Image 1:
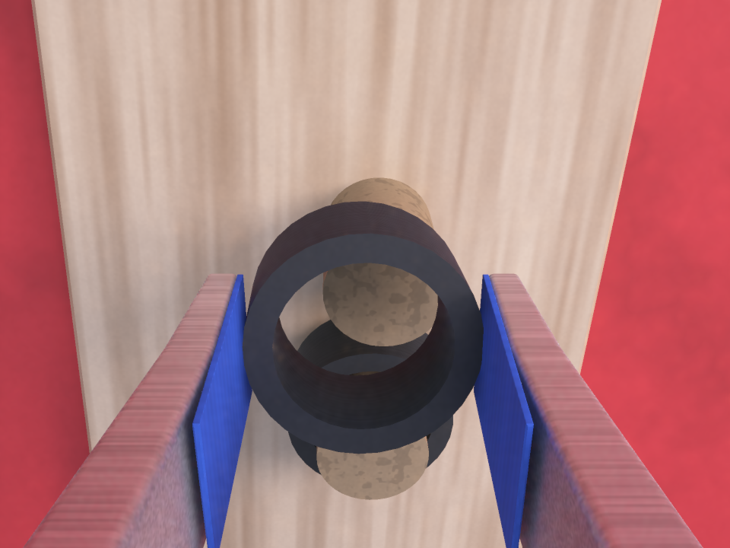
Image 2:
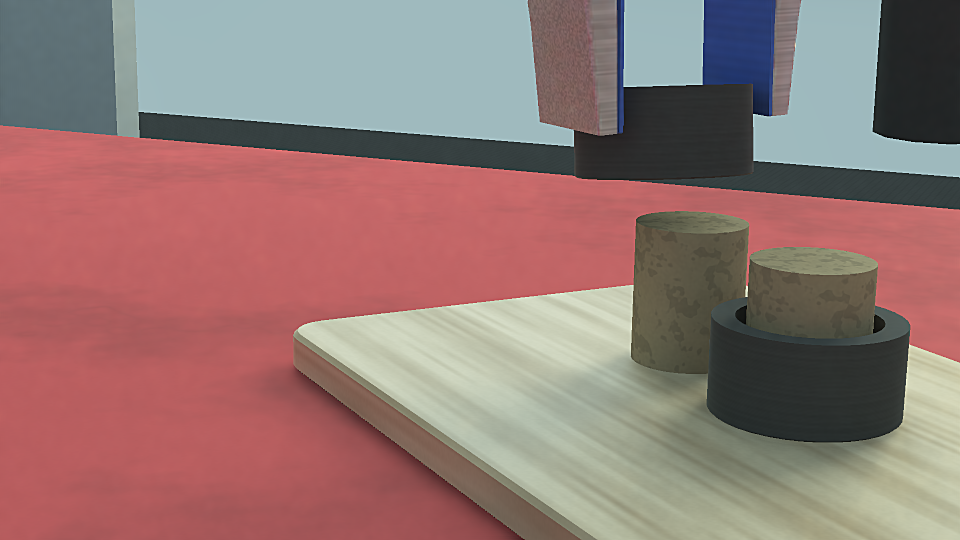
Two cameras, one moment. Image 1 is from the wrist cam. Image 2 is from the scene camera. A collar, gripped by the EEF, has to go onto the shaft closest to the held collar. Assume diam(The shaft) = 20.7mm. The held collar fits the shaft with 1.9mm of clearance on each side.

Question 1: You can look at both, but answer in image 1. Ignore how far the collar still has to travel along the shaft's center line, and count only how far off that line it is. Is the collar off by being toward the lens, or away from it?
Toward the lens, 3 mm.
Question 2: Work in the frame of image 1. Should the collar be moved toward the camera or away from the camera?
away from the camera
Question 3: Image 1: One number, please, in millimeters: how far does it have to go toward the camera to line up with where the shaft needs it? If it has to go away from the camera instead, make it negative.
-3 mm
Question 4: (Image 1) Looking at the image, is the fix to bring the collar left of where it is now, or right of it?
The fix is to bring it right.
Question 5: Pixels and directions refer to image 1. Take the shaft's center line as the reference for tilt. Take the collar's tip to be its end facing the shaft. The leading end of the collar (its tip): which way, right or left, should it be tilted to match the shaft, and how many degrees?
Right, 2°
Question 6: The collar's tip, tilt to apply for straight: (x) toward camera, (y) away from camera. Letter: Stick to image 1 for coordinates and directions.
x
